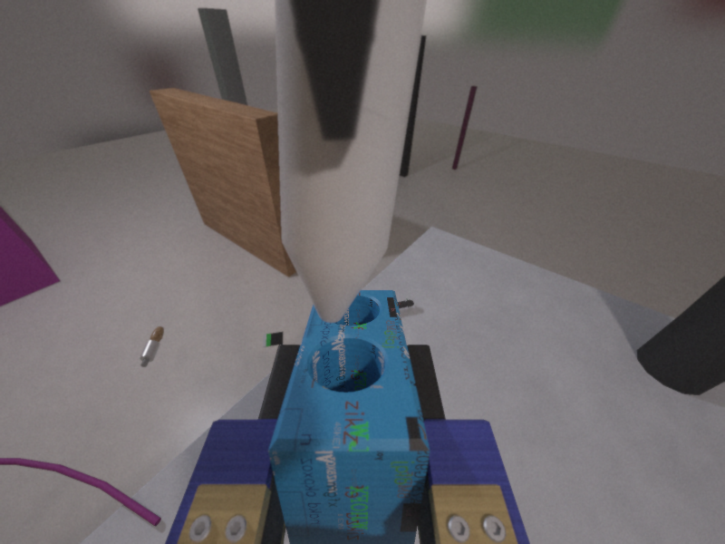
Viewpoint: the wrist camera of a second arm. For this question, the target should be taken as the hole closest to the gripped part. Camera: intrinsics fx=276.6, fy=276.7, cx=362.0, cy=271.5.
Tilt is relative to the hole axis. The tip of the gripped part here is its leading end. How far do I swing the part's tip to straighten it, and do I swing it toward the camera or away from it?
3°, toward the camera

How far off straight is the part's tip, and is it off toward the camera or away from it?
3°, away from the camera

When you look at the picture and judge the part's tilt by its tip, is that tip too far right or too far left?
The tip is too far left.

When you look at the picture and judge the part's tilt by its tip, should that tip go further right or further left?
The tip should go further right.

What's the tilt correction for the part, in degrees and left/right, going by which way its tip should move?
6° right

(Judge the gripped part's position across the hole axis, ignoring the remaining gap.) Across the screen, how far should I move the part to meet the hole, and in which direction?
5 mm to the right

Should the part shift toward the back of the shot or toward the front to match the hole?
Toward the back

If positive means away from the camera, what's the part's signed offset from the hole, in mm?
-9 mm

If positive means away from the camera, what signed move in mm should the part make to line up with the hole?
+9 mm
